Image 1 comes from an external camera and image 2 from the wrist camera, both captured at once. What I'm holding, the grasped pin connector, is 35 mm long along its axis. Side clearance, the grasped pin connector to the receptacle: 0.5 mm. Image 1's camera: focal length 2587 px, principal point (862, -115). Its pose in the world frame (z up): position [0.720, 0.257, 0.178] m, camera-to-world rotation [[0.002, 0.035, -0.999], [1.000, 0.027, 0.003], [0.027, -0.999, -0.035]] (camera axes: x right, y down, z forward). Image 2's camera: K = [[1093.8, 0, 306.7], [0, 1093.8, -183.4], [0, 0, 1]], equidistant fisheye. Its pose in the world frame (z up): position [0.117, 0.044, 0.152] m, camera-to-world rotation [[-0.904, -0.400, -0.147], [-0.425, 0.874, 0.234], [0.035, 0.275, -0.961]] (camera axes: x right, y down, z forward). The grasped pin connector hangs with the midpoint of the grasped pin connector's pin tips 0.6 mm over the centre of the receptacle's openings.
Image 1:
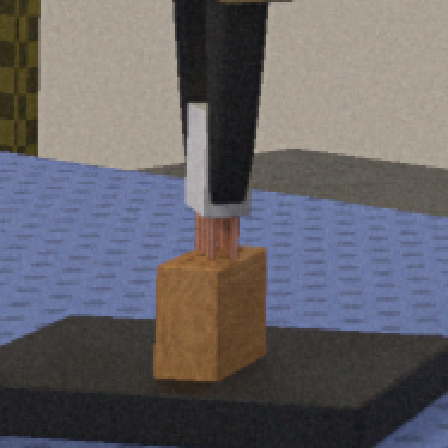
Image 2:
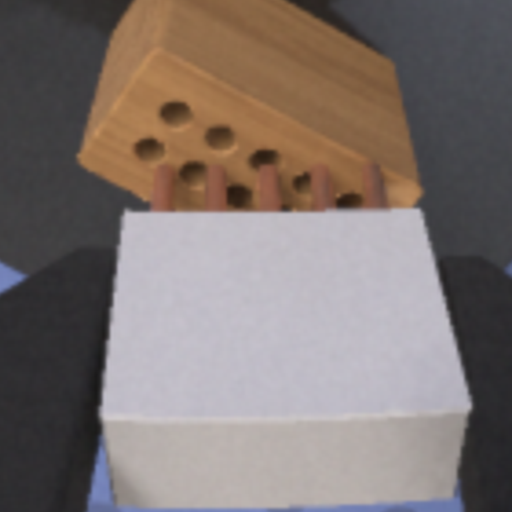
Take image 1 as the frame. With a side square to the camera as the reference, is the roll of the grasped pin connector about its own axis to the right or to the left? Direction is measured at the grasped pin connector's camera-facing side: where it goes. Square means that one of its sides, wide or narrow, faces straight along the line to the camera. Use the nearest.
Right
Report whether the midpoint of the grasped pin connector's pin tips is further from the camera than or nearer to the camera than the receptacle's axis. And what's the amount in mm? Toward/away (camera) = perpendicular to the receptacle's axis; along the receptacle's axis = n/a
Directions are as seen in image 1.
1.8 mm further
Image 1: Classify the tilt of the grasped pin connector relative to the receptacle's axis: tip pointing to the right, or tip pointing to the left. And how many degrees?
1 deg left
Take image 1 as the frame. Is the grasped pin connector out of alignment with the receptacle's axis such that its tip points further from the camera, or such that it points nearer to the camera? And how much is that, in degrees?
2 deg nearer
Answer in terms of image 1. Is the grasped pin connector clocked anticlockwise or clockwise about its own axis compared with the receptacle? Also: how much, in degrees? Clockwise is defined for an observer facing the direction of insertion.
32 deg anticlockwise
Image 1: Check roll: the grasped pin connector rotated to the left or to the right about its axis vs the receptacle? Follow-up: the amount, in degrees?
32 deg right
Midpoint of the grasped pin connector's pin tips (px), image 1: (216, 252)
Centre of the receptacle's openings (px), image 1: (213, 256)
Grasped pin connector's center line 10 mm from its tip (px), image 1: (217, 211)
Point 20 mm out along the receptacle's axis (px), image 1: (214, 174)
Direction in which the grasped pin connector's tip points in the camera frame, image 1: [-0.03, 1.00, 0.00]
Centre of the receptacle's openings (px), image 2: (251, 181)
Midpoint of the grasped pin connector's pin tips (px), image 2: (267, 192)
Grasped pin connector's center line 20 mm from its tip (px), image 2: (276, 329)
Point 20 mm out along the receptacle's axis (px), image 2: (249, 313)
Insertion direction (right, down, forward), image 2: [-0.03, -0.27, 0.96]
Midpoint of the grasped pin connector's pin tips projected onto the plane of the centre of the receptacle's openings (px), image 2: (267, 189)
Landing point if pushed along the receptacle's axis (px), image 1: (216, 254)
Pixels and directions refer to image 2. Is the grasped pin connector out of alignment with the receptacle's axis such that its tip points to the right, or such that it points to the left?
Left
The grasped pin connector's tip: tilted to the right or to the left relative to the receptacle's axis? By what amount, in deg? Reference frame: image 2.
2 deg left
